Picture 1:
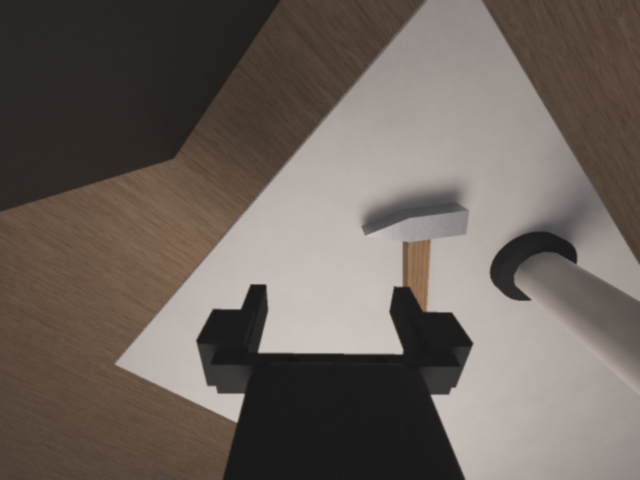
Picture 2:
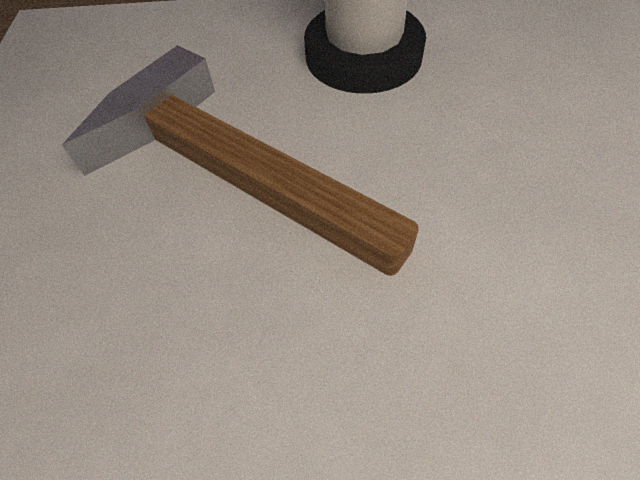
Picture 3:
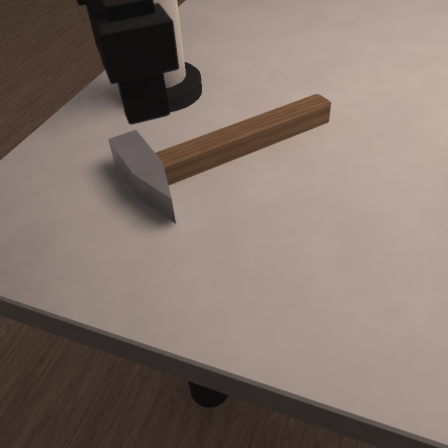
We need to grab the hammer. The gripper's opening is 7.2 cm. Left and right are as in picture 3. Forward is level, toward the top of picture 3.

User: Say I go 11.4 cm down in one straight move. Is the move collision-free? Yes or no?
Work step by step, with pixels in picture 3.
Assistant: Path of the gripper's tip: (129, 78) to (161, 232)
Height above the table: 15.3 cm to 3.9 cm
Nothing is in the way.
Answer: Yes
